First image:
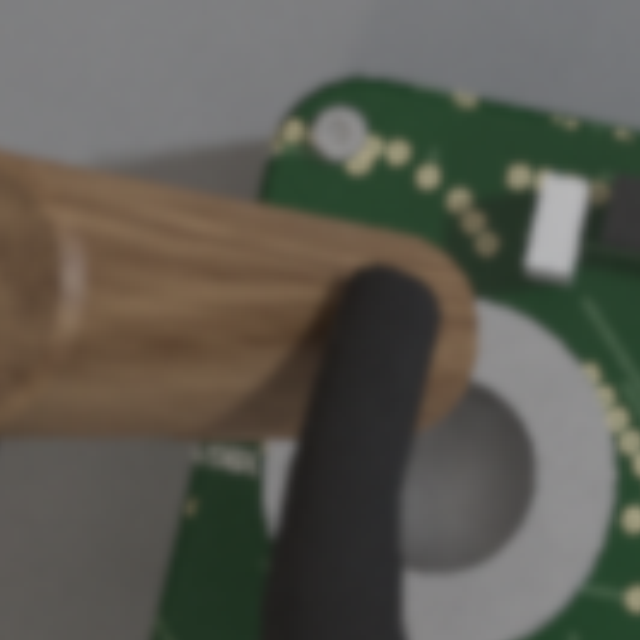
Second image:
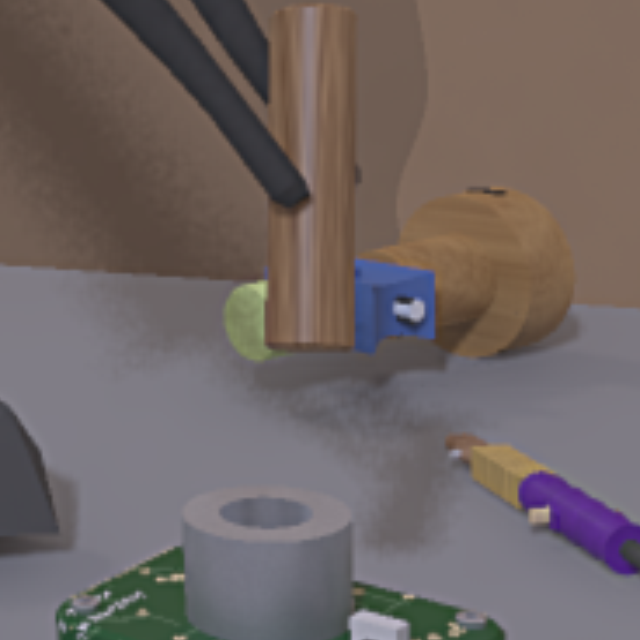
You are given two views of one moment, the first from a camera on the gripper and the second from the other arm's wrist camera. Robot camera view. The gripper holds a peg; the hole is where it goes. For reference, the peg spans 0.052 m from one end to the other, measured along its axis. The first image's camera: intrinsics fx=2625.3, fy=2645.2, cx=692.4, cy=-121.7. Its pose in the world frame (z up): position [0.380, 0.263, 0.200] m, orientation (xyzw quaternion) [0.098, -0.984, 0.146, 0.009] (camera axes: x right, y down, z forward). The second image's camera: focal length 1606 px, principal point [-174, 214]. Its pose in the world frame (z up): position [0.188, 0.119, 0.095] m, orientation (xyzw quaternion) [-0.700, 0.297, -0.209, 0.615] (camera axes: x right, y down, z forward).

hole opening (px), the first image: [440, 473]
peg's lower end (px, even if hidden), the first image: [387, 337]
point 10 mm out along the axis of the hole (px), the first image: [433, 463]
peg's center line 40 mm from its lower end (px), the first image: [77, 303]
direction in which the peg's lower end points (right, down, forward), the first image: [0.27, 0.20, 0.94]
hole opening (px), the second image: [265, 512]
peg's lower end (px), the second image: [308, 350]
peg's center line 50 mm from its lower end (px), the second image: [313, 25]
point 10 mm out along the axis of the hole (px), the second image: [263, 449]
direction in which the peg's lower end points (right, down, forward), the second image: [-0.06, 0.99, -0.14]
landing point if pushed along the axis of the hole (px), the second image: [313, 514]
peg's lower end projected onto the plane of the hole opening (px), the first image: [410, 380]
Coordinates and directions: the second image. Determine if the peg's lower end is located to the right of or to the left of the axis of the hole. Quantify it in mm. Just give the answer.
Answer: right, 6.9 mm
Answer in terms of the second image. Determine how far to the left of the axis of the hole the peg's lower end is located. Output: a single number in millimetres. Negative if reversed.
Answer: -6.9
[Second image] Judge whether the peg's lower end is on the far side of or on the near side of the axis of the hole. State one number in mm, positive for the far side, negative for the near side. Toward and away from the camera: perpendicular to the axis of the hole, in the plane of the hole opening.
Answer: -0.2
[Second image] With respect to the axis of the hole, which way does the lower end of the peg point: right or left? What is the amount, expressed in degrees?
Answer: left, 2°
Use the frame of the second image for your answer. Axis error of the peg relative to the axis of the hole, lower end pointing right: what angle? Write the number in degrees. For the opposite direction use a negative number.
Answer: -2
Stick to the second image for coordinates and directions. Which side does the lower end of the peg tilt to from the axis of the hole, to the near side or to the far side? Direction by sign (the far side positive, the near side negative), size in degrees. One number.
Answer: -18
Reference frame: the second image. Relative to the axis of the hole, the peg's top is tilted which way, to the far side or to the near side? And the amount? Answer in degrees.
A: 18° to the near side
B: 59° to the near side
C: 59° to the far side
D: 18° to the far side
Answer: D
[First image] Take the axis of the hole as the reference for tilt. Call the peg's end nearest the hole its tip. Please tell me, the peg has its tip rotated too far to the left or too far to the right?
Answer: Too far to the right.
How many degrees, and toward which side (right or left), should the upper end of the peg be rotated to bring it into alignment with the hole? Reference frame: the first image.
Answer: 18° to the right
